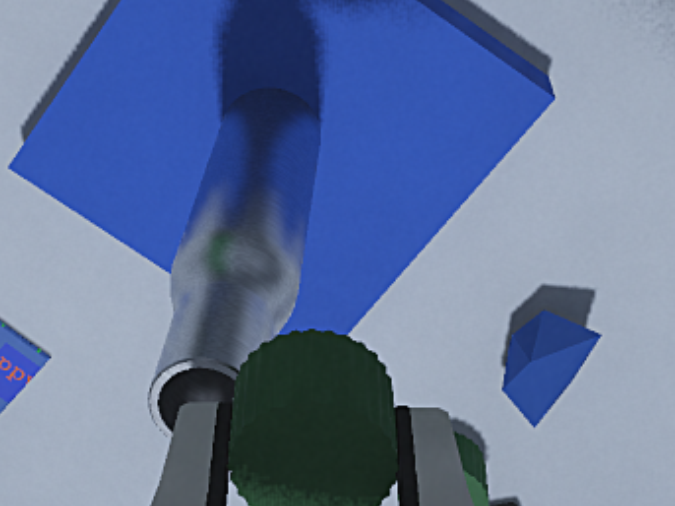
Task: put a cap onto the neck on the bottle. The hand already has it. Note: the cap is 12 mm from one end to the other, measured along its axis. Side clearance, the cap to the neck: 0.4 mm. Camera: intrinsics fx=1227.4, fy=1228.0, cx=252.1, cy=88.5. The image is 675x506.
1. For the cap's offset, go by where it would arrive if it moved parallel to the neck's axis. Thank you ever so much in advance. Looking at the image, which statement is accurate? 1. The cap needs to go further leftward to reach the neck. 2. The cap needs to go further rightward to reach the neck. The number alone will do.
1
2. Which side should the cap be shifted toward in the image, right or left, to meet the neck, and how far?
Left, 13.0 mm
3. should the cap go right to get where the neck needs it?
no
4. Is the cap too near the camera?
Yes
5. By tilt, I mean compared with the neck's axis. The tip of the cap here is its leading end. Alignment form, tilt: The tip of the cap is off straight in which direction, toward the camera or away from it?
The tip is off straight by 5° toward the camera.
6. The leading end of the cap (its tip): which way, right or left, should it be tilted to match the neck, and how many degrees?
Right, 4°
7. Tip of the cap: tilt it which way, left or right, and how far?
4° to the right
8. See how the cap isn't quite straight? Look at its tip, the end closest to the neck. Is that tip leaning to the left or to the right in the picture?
Left
